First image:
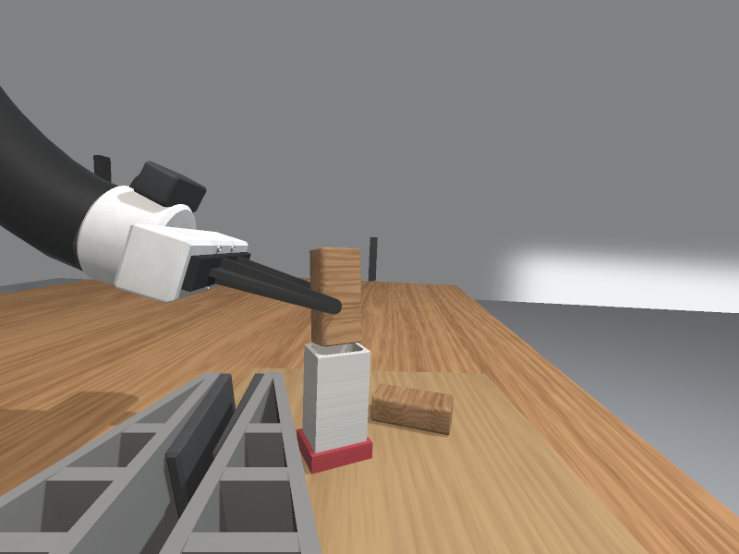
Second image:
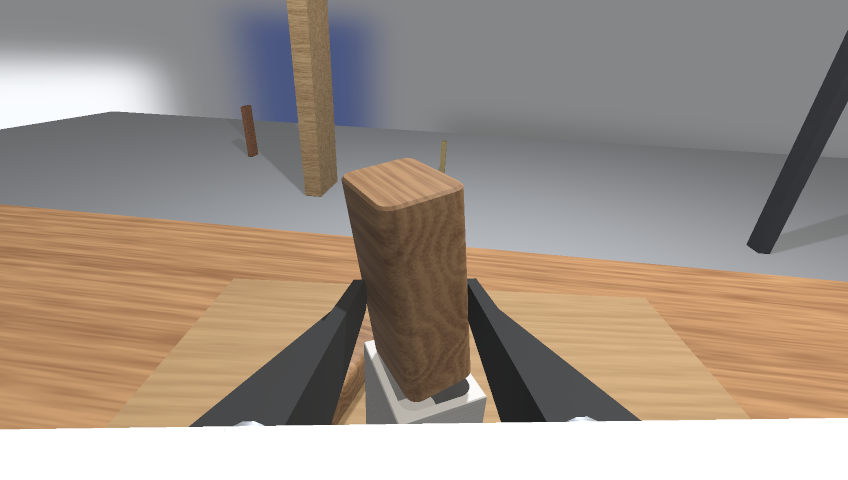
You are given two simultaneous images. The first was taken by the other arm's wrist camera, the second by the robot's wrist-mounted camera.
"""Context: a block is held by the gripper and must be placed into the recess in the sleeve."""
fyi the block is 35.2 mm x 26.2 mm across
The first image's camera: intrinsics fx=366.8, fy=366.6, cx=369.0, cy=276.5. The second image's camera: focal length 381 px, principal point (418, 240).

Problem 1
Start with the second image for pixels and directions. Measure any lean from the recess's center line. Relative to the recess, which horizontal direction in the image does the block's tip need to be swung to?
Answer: Left
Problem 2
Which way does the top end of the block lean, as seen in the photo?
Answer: Left
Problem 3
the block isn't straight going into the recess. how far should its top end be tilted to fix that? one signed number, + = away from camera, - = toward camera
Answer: +3.5°
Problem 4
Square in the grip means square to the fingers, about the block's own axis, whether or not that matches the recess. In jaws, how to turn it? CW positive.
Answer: +27.6°
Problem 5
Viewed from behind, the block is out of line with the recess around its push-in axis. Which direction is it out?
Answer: Counterclockwise
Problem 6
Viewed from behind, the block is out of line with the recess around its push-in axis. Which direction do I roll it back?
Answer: Clockwise
